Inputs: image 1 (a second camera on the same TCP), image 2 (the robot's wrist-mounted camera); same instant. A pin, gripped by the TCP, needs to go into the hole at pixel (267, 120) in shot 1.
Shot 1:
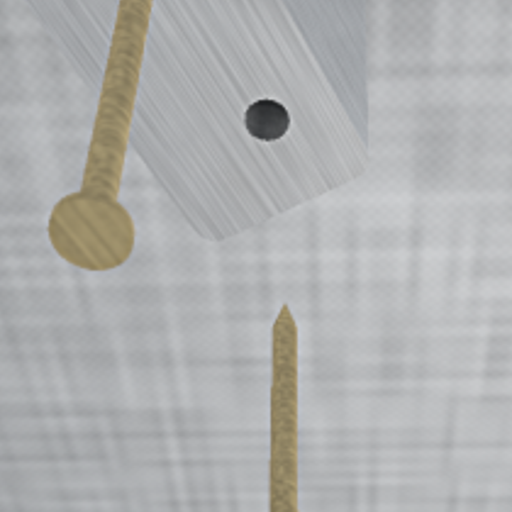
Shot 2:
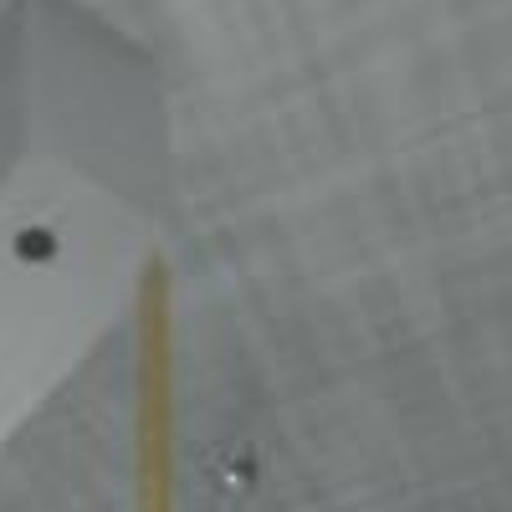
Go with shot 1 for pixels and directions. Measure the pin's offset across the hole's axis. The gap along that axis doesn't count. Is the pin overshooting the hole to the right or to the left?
right

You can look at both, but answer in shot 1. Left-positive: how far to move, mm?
3 mm

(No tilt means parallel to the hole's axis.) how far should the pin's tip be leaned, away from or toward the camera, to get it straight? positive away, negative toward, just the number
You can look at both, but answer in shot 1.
-3°

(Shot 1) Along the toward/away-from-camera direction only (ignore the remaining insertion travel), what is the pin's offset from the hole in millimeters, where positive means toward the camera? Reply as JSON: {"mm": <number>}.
{"mm": -16}

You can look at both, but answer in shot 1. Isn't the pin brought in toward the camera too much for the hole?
No

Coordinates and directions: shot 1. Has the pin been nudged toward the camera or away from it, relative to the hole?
Away from it
